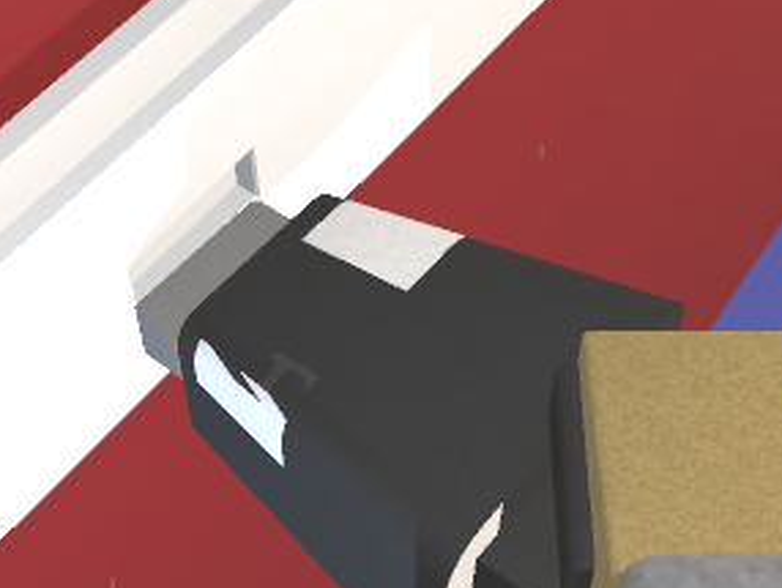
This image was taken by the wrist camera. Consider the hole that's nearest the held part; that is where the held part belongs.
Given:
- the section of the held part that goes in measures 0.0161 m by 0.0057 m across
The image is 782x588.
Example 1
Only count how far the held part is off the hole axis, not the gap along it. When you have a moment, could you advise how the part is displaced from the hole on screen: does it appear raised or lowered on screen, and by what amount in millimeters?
Lowered, 3.1 mm
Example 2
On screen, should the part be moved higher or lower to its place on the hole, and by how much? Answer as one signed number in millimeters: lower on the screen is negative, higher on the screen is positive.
+3.1 mm
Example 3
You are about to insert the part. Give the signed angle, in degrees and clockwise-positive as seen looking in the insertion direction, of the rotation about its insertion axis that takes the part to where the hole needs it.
-3°
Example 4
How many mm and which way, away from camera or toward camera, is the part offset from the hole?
1.3 mm toward the camera.
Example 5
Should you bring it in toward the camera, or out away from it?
Out away from it
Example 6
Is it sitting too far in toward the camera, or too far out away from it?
Too far in toward the camera
